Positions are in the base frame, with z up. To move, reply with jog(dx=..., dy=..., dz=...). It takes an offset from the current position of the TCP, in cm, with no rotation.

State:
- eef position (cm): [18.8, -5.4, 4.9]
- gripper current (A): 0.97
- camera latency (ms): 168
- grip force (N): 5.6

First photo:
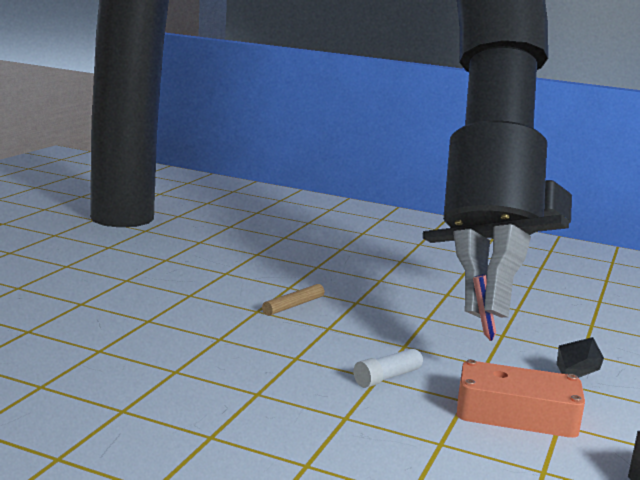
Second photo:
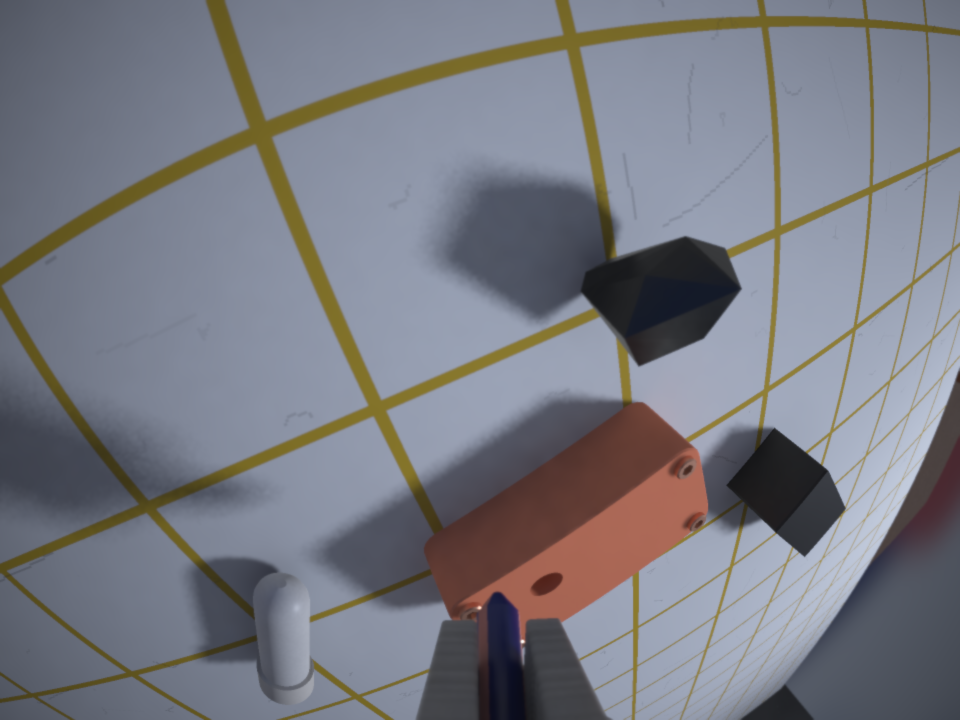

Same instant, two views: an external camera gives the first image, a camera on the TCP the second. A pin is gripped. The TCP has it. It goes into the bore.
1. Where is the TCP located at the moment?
[18.8, -5.4, 4.9]

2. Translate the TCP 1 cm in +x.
jog(dx=1.0, dy=0.0, dz=0.0)
